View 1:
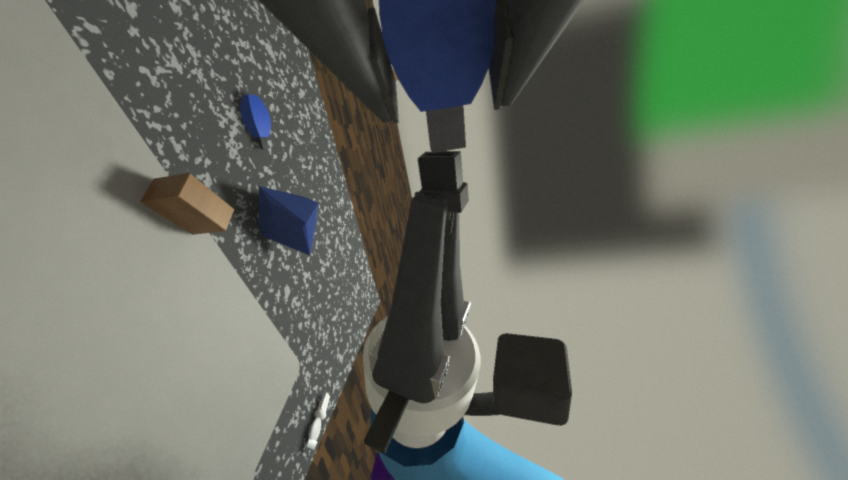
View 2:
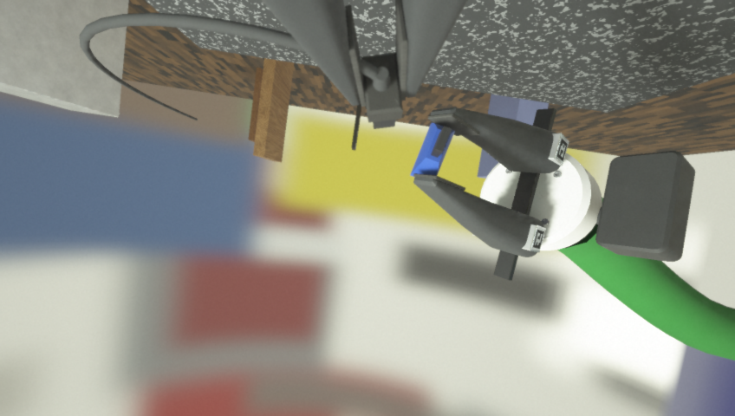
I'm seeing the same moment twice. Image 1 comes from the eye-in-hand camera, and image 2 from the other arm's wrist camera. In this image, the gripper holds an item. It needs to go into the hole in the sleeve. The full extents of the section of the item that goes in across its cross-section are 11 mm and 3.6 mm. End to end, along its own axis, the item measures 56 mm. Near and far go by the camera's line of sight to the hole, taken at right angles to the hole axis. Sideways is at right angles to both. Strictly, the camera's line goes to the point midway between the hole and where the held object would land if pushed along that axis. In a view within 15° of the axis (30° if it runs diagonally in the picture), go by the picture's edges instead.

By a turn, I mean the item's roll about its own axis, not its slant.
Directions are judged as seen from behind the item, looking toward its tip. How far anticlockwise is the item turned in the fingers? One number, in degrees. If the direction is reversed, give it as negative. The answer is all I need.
7
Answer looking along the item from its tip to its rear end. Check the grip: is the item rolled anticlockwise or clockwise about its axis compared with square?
clockwise
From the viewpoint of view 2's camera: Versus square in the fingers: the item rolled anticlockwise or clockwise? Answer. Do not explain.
clockwise
